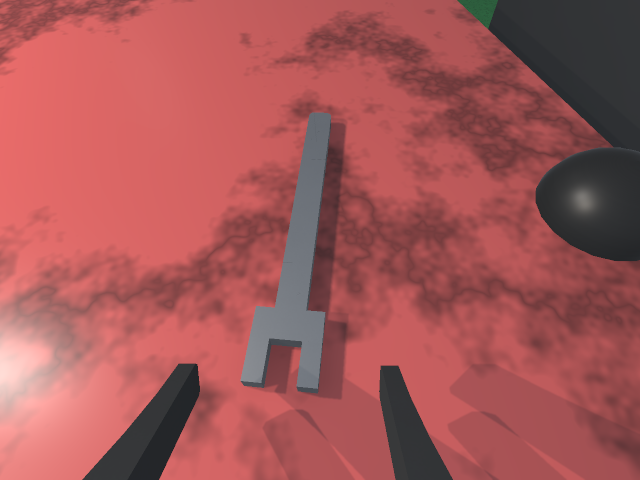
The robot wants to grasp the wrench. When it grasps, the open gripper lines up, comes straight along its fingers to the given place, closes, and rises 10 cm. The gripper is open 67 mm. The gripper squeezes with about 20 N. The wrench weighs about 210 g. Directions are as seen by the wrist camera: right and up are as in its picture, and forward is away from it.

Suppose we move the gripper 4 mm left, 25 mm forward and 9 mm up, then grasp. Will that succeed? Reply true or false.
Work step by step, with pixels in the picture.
Open fingertips: (208, 336) and (361, 337)
Their height above the table: 13 mm
Way in: clear.
The fingers overlap it by 2 mm from their tips.
They meet a corner or a slope.
That's too steep for friction to hold.
Answer: false

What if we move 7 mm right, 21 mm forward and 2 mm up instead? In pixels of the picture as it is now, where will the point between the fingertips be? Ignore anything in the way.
(310, 356)

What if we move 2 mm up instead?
(288, 373)
